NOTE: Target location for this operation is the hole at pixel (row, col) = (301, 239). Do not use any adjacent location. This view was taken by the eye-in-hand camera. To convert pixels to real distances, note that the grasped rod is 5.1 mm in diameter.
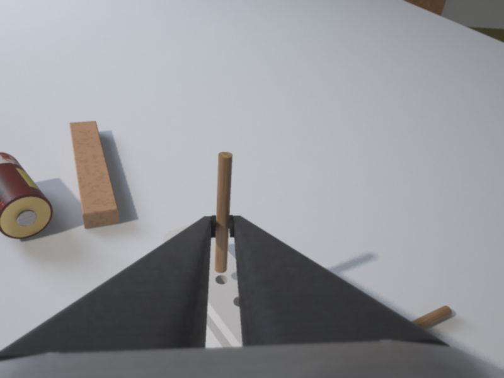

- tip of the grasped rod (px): (220, 269)
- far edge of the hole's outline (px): (240, 296)
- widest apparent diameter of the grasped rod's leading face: 12 px
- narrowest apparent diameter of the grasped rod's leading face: 8 px
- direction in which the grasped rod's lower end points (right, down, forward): [-0.07, 0.87, 0.49]
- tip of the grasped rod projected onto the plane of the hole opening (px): (219, 281)
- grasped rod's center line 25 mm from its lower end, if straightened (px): (224, 221)
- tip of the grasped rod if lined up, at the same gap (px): (241, 289)

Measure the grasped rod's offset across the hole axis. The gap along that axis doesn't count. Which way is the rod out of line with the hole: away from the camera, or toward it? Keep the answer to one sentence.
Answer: It is out of line away from the camera.

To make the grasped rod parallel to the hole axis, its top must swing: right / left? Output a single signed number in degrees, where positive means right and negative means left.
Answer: 2

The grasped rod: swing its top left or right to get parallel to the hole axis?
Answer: right

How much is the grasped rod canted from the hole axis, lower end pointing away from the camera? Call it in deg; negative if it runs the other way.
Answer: -5

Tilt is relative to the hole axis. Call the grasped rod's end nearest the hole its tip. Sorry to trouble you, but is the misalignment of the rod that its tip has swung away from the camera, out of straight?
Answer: No
